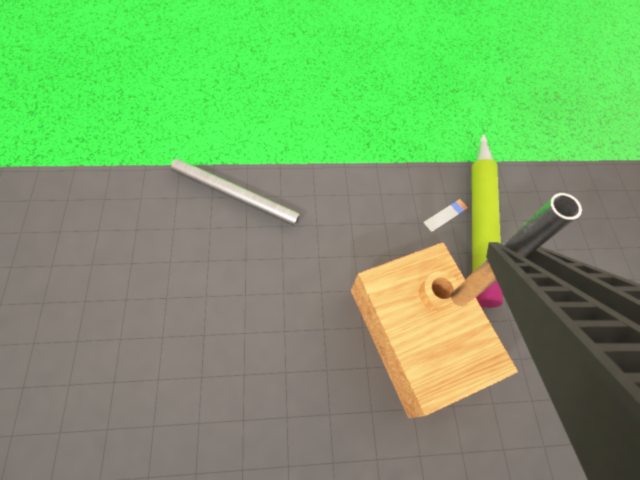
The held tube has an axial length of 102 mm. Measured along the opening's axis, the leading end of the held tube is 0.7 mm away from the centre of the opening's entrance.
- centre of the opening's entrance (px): [442, 288]
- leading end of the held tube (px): [459, 297]
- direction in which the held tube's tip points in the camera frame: [-0.05, 0.44, 0.90]
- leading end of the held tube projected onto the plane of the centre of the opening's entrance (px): [459, 298]
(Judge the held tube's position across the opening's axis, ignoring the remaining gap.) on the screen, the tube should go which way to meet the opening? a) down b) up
b
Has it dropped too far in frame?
Yes
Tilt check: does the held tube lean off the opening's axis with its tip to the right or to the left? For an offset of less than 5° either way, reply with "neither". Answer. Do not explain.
neither
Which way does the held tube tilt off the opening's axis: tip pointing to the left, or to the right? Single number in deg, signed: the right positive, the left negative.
1.4
